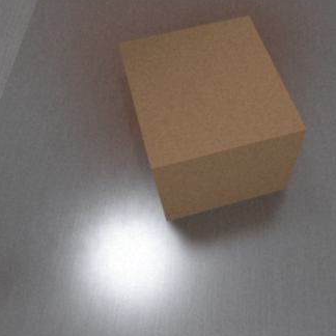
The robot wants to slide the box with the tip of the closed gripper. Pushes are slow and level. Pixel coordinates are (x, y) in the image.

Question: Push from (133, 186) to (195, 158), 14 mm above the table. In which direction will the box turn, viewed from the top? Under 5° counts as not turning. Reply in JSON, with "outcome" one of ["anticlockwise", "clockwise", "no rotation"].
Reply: {"outcome": "anticlockwise"}
